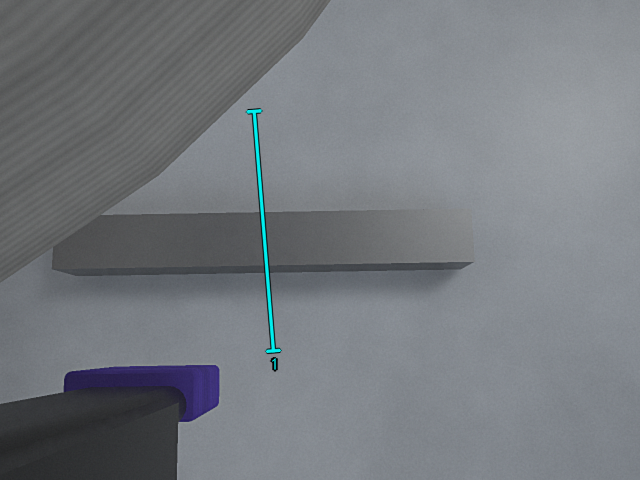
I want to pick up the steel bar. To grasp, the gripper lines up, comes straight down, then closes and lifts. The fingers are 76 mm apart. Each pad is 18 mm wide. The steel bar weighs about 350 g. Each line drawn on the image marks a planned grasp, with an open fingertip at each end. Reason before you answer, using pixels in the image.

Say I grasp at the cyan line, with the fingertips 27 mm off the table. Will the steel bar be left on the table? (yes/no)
Open fingertips: (254, 111) and (273, 350)
Way in: clear.
Between the pads: nothing. They close 8 mm short of it.
Answer: yes
